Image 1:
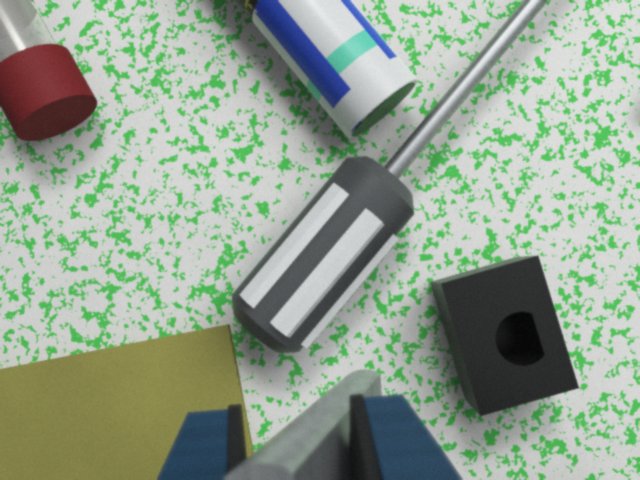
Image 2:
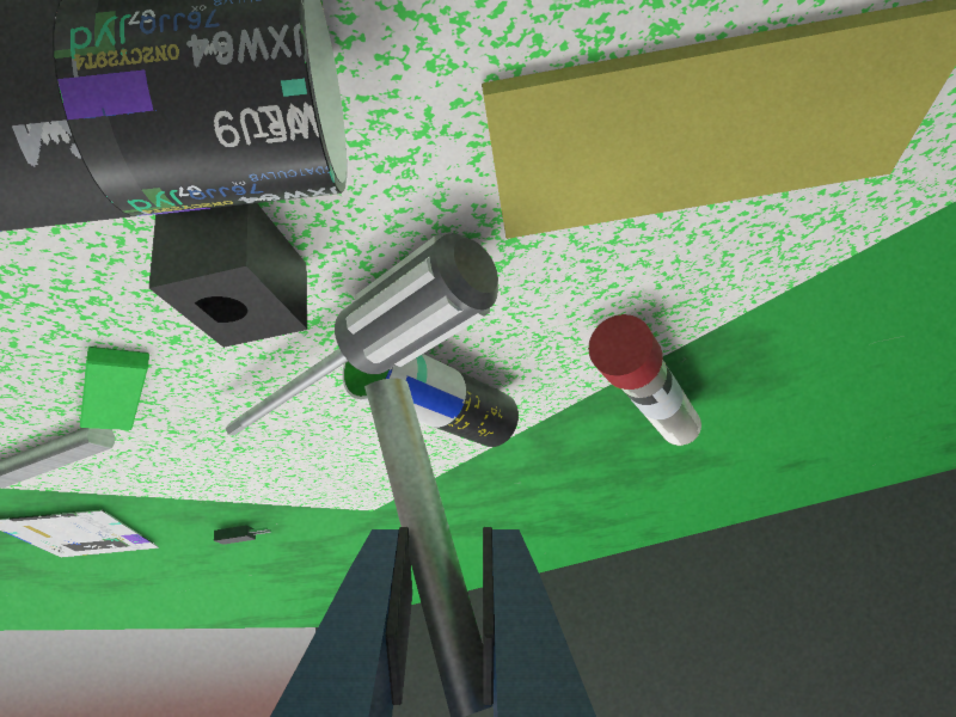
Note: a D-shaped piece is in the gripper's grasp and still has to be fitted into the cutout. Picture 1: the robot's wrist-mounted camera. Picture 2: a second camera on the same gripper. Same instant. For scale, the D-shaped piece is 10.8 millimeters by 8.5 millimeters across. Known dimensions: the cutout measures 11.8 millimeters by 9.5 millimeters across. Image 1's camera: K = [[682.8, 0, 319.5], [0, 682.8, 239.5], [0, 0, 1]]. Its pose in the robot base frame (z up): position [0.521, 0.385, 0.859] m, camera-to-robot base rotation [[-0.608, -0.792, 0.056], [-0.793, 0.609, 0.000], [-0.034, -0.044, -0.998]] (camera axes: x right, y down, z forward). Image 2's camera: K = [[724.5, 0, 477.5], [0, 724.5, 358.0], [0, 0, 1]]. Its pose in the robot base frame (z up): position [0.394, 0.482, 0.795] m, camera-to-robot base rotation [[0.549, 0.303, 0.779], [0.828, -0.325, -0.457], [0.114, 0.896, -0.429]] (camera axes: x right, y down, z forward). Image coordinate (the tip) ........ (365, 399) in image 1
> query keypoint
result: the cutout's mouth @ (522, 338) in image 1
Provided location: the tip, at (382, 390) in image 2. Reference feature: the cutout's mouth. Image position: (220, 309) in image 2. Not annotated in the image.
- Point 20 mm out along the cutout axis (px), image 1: (550, 349)
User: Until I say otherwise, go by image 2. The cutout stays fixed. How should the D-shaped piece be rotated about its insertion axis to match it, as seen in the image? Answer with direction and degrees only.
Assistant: counterclockwise 12 degrees
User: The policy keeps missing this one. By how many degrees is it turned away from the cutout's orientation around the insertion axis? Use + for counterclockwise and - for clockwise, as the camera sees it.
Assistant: -12°
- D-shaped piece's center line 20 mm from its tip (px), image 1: (345, 423)
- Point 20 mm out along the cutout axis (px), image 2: (216, 391)
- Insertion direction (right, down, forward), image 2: [-0.11, -0.90, 0.43]
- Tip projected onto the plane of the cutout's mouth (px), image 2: (375, 280)
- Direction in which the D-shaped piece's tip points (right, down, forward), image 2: [-0.29, -0.87, 0.40]
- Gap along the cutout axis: 27 mm
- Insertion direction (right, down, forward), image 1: [0.03, 0.04, 1.00]
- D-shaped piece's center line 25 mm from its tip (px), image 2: (413, 507)
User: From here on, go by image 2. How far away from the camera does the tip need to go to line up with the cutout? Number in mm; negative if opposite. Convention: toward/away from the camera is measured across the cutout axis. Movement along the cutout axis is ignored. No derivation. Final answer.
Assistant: 13
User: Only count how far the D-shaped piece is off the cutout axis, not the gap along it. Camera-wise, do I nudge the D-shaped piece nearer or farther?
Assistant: farther
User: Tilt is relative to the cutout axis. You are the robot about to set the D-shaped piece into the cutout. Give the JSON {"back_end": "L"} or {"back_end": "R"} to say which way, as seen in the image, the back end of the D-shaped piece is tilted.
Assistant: {"back_end": "R"}
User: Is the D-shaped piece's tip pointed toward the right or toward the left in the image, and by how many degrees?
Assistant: Toward the left, 10°
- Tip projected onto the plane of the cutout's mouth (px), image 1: (361, 376)
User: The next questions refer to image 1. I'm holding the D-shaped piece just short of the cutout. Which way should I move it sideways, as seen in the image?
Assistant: Right.
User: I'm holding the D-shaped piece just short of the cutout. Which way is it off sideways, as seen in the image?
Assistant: Left.
